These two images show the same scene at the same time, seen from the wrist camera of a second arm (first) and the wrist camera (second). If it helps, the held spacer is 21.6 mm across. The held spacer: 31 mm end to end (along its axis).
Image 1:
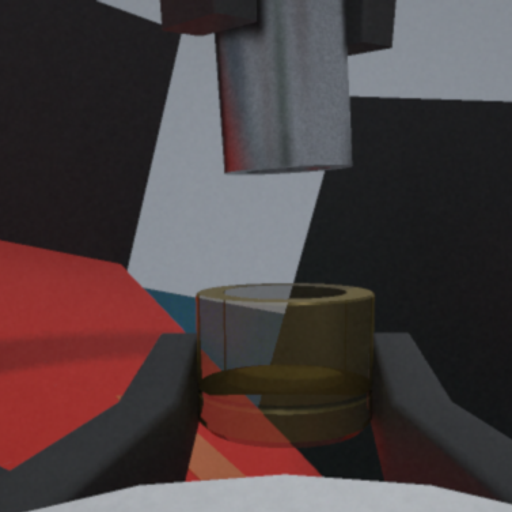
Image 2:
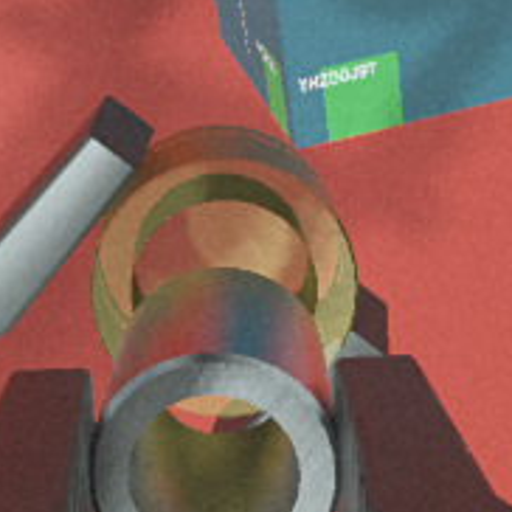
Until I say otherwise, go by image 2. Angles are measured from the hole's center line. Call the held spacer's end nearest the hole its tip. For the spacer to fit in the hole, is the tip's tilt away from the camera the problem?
Yes

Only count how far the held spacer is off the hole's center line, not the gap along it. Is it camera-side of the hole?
No.

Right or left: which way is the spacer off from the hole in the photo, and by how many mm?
Left, 1 mm

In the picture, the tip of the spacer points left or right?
right

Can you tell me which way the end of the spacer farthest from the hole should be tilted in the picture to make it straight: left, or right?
Right

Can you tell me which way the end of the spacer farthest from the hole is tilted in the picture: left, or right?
Left
